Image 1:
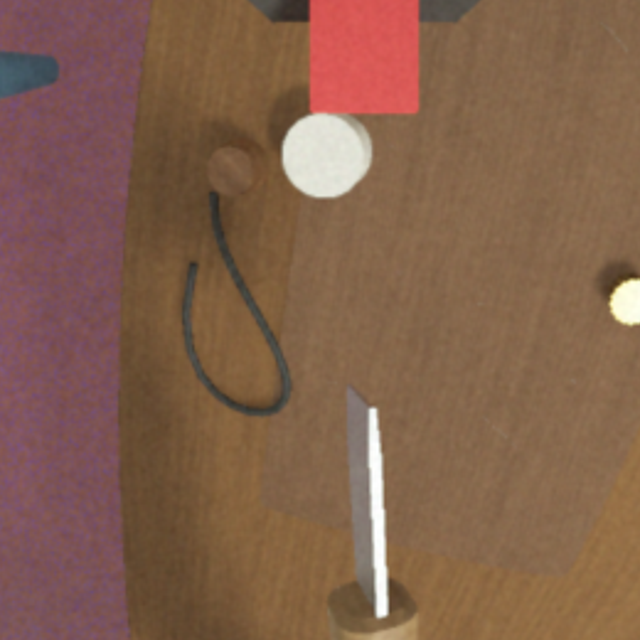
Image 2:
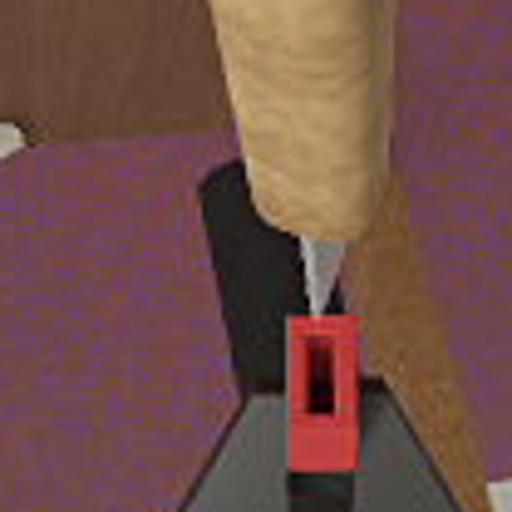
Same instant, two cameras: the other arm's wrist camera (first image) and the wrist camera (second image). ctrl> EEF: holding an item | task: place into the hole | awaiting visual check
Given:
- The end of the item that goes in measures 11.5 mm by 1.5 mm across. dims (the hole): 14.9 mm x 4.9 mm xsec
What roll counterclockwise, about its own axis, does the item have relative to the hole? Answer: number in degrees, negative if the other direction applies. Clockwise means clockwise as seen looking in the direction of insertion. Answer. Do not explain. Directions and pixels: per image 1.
-20
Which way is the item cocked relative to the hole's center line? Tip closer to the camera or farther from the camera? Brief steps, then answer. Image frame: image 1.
Tip at (360, 395)
30 mm back along its center line: (368, 551)
If it were straight, that would be at (360, 541)
The difference has a component of 11.3 px closer to the camera
At about 3.74 px/mm, that's 11.3 / 3.74 = 3.0 mm
Its rear end leans asin(3.0 / 30) = 6° that way, so its tip points farther from the camera
Answer: Farther
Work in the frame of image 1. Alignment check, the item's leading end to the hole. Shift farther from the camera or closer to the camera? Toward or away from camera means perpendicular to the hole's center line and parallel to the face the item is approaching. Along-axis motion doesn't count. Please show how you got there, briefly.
Image 1: tip at (360, 395), hole at (364, 109)
Image 2: tip at (329, 288), hole at (320, 372)
Let g be the gap along the axis, d the offset away from image 1's camera, and s the offset to the right in image 1
s ≈ -0.7 mm
In image 1 it looks 42.8 mm out along the axis: 1.0 g - 0.05 d = 42.8
In image 2 it looks 12.7 mm out along the axis: 0.34 g + 0.94 d - 0.04 s = 12.7
Solving: g = 42.7 mm, d = -2.0 mm
Answer: Farther
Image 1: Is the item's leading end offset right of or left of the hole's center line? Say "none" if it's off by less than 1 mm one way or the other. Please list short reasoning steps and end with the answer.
Tip at (360, 395), hole at (364, 109)
Gap along the axis ≈ 42.7 mm
Pushed straight in, it lands at (359, 109)
Its miss has a component of 4.9 px left
Scale that way ≈ 7.32 px/mm
Offset = 4.9 / 7.32 = 0.7 mm
Answer: none
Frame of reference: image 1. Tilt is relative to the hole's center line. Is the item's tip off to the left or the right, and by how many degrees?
The left, 3°
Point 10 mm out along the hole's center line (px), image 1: (364, 180)
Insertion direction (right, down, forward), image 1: [0.00, -0.98, -0.19]
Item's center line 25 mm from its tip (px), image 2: (324, 230)
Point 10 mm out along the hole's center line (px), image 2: (321, 353)
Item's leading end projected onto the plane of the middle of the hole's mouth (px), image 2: (324, 382)
